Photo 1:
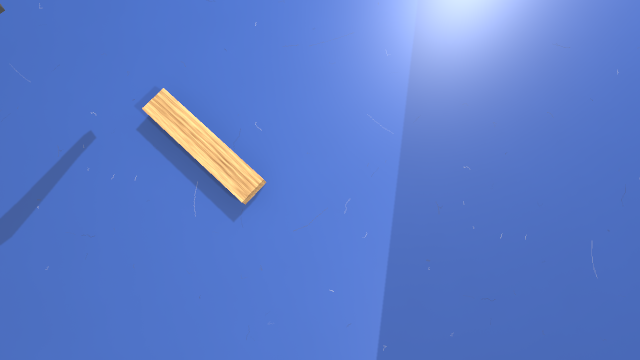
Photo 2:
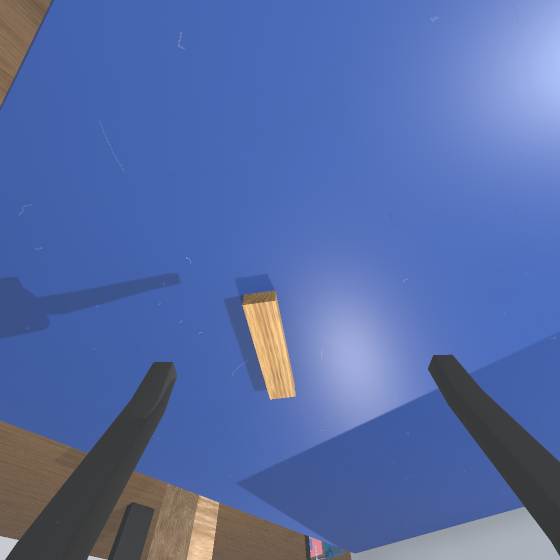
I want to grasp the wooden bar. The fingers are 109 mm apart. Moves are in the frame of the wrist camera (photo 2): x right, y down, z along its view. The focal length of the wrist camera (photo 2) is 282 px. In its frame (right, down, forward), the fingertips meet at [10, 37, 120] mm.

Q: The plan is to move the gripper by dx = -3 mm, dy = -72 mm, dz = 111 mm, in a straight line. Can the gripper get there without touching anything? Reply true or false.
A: false

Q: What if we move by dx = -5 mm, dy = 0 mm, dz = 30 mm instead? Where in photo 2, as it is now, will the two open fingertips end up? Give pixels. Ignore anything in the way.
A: [186, 351] and [390, 346]

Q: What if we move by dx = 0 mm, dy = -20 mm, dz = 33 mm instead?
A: [197, 312] and [398, 307]

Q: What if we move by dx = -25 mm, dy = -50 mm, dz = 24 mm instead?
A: [142, 255] and [356, 250]

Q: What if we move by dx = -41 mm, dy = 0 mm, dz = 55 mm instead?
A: [141, 340] and [316, 336]

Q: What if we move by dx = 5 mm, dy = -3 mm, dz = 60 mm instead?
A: [218, 334] and [388, 330]

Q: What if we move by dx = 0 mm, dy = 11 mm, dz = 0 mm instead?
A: [175, 395] and [430, 389]

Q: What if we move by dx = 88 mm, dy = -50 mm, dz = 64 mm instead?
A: [346, 262] and [512, 258]

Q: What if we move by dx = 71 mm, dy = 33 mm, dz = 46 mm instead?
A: [324, 400] and [508, 395]
